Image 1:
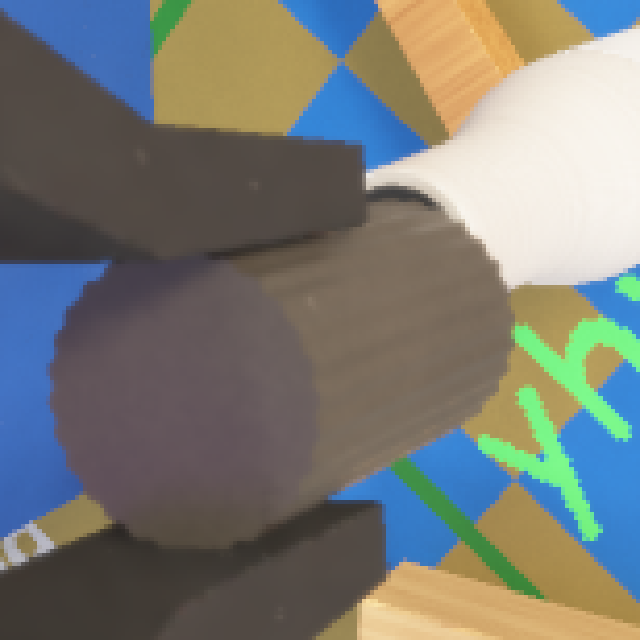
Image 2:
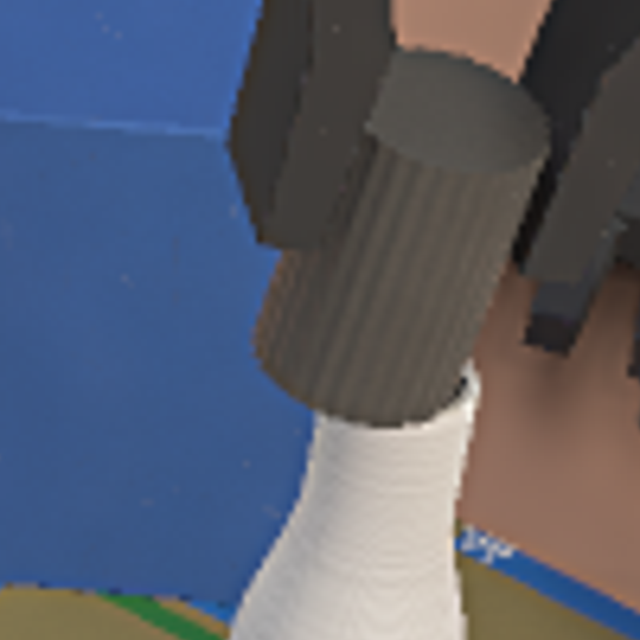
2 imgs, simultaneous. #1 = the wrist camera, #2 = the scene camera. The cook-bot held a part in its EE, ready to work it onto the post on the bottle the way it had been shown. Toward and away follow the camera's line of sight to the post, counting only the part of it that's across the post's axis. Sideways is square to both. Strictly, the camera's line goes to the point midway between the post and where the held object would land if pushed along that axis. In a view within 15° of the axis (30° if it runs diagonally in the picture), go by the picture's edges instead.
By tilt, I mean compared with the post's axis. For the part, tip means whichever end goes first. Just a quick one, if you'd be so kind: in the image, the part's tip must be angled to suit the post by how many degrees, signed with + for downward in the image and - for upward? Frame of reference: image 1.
-4.6°

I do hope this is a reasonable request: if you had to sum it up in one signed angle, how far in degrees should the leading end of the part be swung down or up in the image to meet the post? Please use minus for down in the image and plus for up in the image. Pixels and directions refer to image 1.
+4.6°

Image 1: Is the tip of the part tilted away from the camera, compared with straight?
Yes

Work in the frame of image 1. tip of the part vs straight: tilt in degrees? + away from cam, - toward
+5.4°
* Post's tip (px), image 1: (399, 254)
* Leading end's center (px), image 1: (402, 320)
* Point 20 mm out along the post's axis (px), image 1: (255, 324)
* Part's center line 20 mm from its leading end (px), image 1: (268, 369)
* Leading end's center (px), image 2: (353, 363)
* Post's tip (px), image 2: (403, 373)
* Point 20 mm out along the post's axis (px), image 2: (438, 199)
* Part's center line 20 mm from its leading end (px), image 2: (413, 197)
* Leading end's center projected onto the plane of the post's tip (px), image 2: (351, 374)
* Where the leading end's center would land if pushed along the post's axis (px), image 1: (410, 315)

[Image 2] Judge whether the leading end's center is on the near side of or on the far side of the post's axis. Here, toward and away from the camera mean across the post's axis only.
Near side

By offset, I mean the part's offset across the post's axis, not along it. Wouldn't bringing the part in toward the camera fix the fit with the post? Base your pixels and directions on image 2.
No
